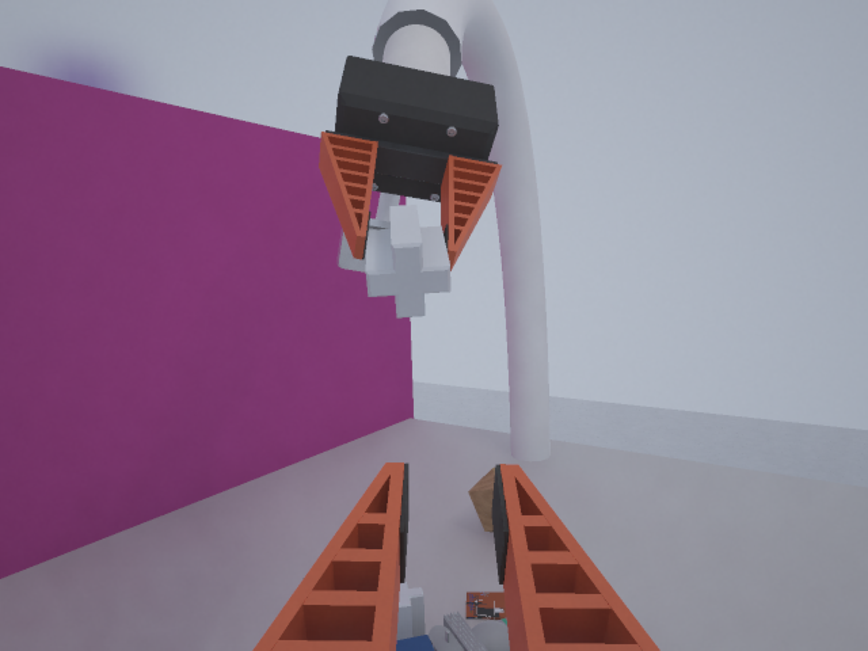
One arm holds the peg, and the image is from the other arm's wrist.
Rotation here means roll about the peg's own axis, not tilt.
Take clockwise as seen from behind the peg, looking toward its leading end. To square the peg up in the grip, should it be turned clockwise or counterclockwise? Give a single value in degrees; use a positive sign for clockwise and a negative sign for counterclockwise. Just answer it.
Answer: -13
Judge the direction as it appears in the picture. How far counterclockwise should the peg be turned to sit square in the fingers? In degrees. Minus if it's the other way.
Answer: -13
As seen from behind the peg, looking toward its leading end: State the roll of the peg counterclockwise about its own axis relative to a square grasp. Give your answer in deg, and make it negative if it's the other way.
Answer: -13
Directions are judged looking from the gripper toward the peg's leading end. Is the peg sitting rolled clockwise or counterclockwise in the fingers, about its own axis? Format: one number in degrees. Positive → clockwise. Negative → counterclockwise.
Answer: 13
